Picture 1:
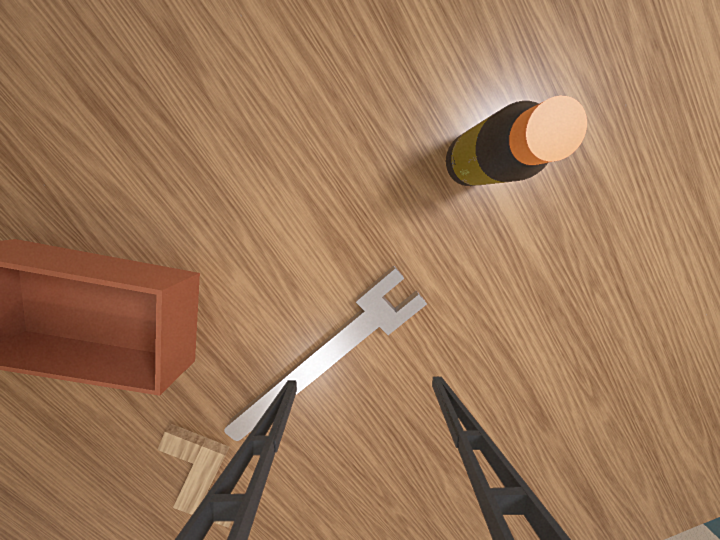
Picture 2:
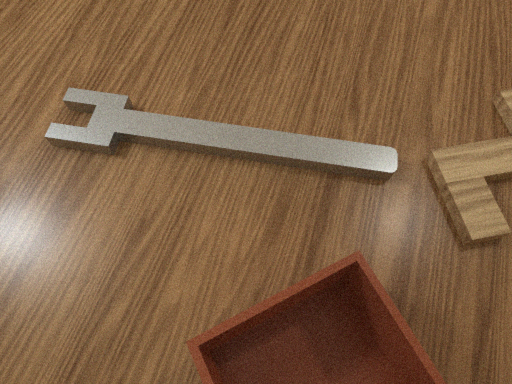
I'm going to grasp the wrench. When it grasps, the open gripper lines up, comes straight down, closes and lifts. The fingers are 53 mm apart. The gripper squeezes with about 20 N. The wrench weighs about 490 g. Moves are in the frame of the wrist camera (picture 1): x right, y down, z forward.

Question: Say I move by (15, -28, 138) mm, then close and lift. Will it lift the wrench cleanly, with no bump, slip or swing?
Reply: No.

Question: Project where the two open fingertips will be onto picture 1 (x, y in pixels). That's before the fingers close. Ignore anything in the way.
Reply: (348, 288) and (408, 287)

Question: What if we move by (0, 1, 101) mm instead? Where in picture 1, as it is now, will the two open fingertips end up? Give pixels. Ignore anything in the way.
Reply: (327, 330) and (397, 328)

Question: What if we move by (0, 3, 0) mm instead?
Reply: (297, 393) and (432, 389)

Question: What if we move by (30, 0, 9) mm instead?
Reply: (371, 376) and (496, 373)
